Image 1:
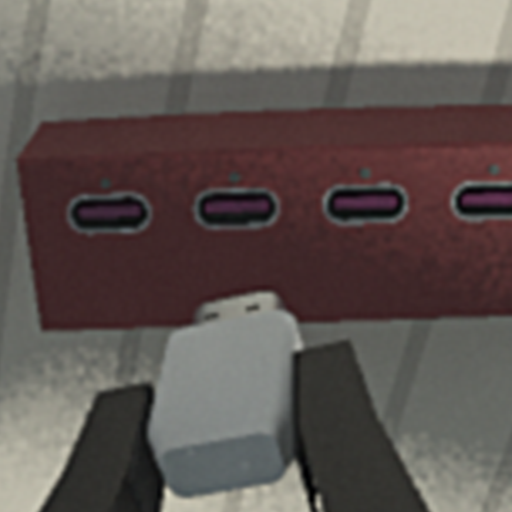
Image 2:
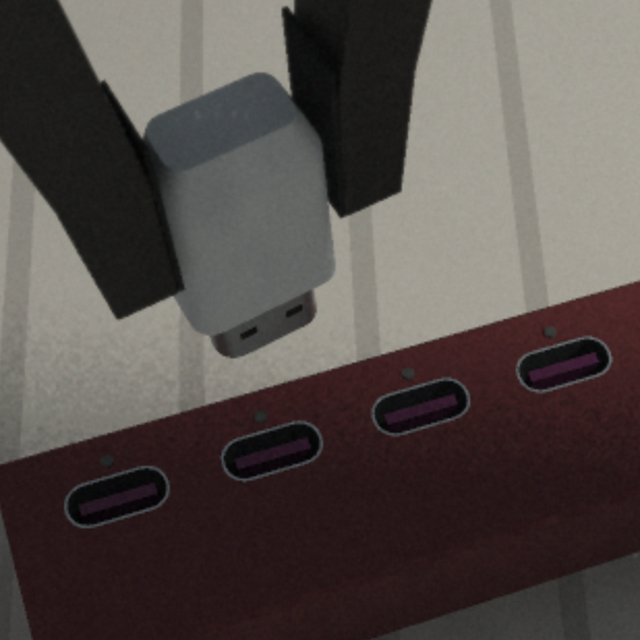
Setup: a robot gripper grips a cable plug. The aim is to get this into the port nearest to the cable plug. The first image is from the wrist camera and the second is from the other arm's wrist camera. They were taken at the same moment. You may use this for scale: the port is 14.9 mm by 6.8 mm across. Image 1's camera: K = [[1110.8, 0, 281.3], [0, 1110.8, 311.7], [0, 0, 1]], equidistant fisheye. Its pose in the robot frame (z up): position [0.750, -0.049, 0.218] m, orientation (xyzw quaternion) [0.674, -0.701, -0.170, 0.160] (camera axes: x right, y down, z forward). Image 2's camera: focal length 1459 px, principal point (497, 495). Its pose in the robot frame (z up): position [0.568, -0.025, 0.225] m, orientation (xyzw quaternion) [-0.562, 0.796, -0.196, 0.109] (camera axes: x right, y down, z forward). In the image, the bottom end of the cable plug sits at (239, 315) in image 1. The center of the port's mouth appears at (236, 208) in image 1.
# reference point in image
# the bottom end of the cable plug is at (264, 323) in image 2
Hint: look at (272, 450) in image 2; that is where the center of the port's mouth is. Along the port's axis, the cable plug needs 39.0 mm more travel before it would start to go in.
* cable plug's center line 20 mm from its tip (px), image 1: (231, 382)
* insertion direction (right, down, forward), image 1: [0.00, -0.45, 0.89]
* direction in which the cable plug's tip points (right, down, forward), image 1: [0.02, -0.47, 0.88]
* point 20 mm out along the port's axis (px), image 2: (259, 385)
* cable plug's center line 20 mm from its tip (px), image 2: (245, 233)
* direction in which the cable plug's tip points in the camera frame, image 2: [-0.03, 0.42, 0.91]
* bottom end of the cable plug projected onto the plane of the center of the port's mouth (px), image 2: (289, 461)
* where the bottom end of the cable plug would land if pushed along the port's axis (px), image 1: (247, 220)
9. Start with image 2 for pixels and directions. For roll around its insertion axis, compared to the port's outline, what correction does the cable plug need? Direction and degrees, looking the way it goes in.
Clockwise 11°
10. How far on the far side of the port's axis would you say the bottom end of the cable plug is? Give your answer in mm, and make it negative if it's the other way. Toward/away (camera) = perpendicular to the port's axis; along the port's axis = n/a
-2
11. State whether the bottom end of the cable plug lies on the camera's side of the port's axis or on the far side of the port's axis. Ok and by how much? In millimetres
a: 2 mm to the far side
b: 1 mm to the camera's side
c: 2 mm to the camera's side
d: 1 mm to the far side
c
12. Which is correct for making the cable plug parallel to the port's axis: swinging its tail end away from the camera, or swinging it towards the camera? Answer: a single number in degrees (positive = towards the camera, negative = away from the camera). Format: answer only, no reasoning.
-1
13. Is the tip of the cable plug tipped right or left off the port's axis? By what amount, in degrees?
1° right
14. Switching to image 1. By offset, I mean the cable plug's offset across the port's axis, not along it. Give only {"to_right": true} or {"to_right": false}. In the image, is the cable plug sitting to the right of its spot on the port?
{"to_right": true}
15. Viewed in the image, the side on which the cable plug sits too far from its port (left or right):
Right
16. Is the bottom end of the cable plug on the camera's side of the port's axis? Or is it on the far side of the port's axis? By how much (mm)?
2 mm to the far side
